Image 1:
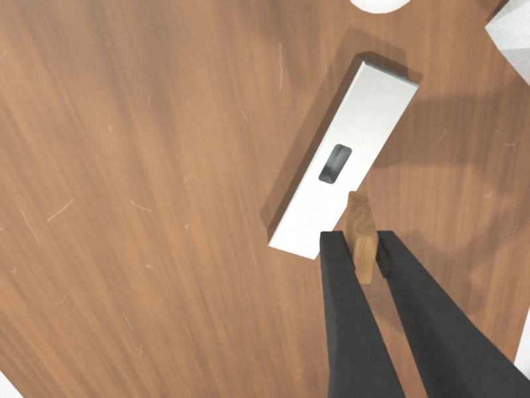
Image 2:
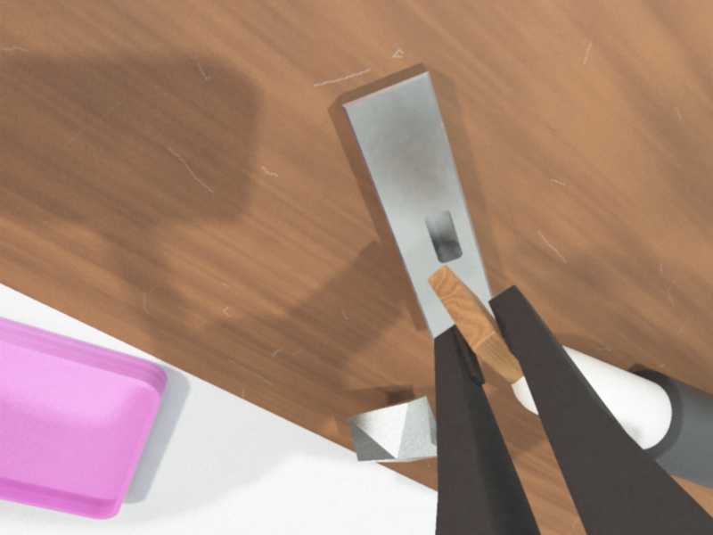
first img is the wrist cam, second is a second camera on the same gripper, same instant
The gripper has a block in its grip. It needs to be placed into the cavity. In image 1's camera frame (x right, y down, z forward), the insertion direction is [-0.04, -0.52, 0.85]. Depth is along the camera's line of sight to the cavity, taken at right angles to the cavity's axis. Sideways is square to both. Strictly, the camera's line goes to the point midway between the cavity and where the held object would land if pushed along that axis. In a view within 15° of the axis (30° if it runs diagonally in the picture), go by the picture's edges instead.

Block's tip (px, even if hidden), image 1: [354, 211]
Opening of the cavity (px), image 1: [334, 164]
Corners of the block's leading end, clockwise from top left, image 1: [349, 190], [365, 192], [359, 231], [344, 229]
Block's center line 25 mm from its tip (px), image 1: [362, 252]
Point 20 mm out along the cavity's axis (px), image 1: [345, 189]
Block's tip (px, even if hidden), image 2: [453, 289]
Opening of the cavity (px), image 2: [444, 237]
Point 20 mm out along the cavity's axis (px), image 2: [457, 272]
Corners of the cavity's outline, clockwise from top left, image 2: [423, 217], [449, 208], [463, 256], [439, 264]
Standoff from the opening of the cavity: 30 mm
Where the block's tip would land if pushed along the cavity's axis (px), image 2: [434, 234]
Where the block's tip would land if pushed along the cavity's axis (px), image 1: [337, 171]

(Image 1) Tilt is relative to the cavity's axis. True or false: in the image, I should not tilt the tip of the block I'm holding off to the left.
False

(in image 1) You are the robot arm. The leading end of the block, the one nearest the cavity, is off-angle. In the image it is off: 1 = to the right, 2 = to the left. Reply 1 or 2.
1

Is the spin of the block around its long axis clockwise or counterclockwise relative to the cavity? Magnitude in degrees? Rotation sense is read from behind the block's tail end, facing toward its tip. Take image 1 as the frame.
Counterclockwise, 21 degrees

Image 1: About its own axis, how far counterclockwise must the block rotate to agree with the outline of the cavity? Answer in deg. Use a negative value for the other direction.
-21

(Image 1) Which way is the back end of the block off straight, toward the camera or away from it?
Toward the camera, by 8°.

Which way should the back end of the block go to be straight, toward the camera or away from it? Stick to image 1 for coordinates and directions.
Away from the camera, by 8°.

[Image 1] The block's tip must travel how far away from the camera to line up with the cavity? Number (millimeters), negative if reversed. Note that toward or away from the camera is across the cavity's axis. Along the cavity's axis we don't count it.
-3

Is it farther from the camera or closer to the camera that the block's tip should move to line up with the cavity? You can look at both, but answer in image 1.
Closer

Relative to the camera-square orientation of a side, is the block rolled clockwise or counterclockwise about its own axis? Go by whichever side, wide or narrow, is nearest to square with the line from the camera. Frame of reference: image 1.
Clockwise
